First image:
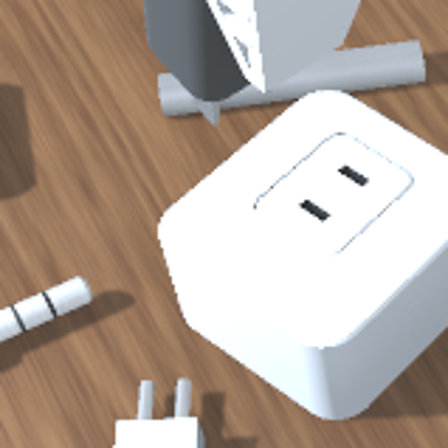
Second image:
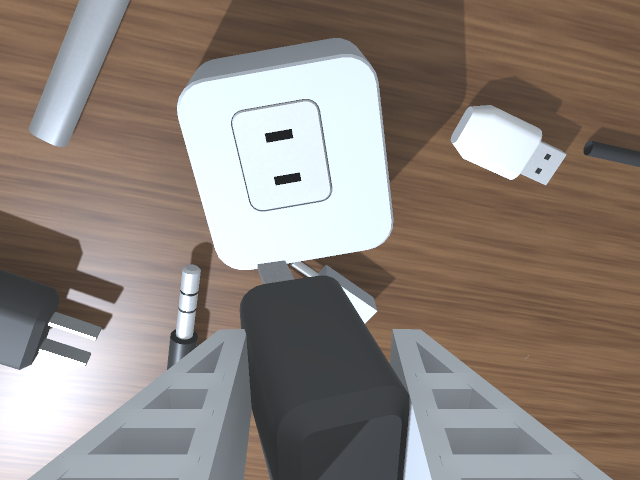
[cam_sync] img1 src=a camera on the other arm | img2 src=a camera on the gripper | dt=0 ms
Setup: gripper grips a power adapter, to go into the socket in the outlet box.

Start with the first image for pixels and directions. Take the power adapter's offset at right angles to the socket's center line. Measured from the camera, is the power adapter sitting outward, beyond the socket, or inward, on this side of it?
Inward
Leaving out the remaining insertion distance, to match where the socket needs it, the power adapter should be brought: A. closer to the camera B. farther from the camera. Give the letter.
B
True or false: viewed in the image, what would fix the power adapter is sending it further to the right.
True
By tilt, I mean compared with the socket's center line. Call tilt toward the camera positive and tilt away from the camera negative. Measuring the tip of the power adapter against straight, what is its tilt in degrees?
-10.7°
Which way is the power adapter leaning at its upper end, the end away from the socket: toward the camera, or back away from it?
Toward the camera
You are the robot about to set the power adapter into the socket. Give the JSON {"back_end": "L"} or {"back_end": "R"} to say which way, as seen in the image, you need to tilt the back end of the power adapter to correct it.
{"back_end": "L"}
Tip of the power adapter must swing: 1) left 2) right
2
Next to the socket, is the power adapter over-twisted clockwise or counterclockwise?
clockwise
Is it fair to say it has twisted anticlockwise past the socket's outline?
No
